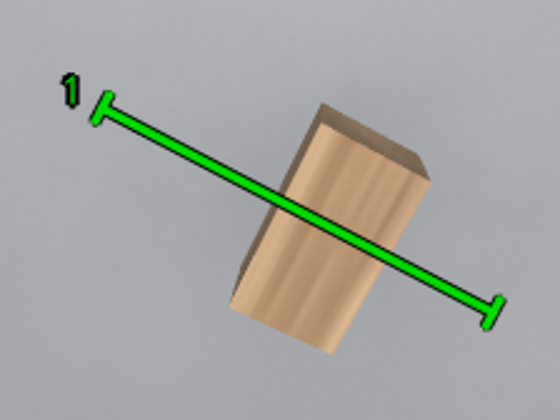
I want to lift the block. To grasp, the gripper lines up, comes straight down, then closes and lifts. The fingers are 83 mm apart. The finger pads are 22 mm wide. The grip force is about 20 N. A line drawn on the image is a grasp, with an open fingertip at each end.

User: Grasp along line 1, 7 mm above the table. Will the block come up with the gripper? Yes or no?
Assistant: Yes
